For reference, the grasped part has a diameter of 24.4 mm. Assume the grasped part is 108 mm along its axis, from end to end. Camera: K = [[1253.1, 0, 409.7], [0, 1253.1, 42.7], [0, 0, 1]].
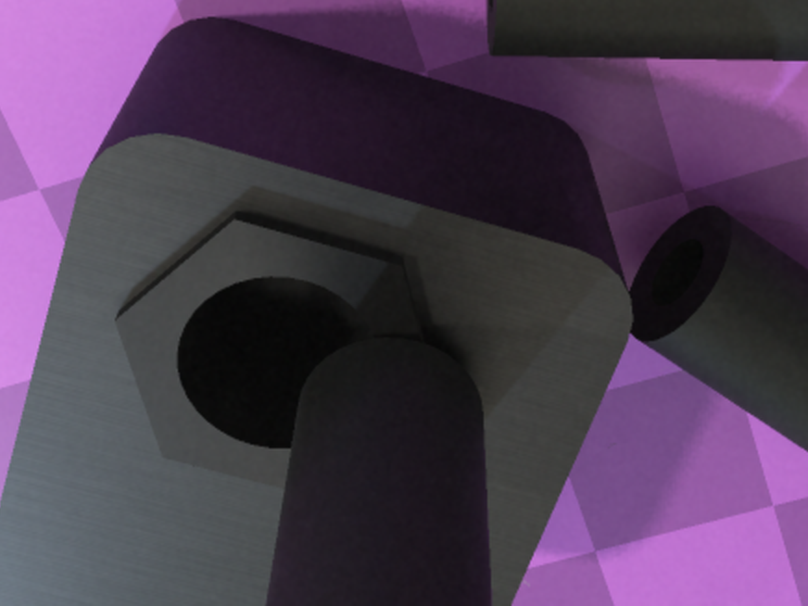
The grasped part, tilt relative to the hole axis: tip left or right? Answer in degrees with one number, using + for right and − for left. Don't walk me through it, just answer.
1
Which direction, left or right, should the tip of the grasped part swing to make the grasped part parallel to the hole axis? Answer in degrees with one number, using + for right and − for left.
-1
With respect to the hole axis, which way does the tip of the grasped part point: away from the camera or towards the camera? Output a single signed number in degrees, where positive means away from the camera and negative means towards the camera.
-2
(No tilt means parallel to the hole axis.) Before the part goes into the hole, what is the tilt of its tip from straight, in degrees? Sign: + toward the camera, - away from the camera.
+2°
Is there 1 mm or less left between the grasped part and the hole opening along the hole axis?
Yes
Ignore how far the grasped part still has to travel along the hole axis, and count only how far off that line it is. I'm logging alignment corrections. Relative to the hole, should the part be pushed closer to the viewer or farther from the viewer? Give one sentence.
It should be pushed closer to the viewer.
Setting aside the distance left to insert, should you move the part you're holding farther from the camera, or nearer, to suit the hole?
Nearer
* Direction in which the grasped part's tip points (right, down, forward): [0.02, -0.38, 0.92]
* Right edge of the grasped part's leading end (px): (482, 424)
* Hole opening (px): (278, 365)
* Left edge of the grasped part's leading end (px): (298, 405)
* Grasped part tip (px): (390, 414)
